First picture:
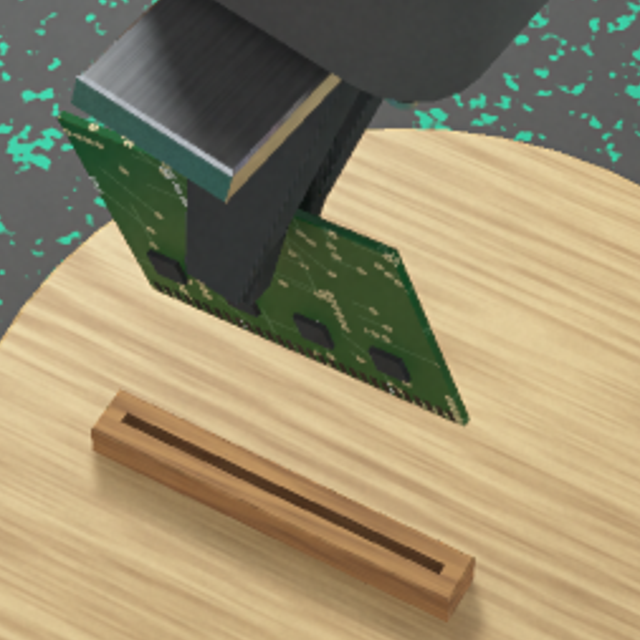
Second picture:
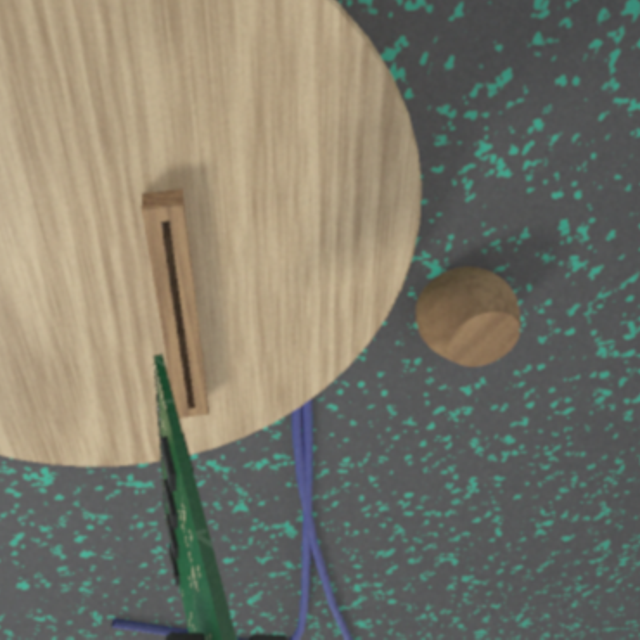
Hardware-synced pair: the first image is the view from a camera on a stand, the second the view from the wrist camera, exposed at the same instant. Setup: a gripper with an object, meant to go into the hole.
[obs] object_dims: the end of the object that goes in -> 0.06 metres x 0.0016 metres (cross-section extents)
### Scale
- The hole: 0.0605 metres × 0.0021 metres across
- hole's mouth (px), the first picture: [280, 492]
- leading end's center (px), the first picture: [307, 352]
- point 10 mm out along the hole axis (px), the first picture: [279, 460]
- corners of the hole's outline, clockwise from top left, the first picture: [129, 413], [442, 563], [436, 573], [123, 422]
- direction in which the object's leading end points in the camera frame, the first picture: [0.21, 0.59, 0.78]
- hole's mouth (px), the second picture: [179, 325]
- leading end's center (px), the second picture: [163, 448]
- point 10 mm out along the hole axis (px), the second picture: [182, 354]
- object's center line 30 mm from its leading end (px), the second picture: [204, 625]
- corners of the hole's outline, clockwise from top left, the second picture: [160, 223], [170, 222], [195, 406], [187, 407]
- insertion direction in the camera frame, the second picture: [-0.11, -0.53, 0.84]
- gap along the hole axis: 37.1 mm
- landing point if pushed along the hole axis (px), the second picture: [159, 319]
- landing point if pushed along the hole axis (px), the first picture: [308, 477]
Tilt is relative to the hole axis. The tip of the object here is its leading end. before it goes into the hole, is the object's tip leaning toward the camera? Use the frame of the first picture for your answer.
no
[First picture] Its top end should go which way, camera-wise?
Away from the camera.
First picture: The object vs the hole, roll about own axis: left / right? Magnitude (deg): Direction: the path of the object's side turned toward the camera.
left, 4.0°
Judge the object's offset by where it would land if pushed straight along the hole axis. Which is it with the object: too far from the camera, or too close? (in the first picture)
Too far from the camera, 2.7 mm.
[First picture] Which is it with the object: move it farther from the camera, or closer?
Move it closer to the camera, 2.7 mm.
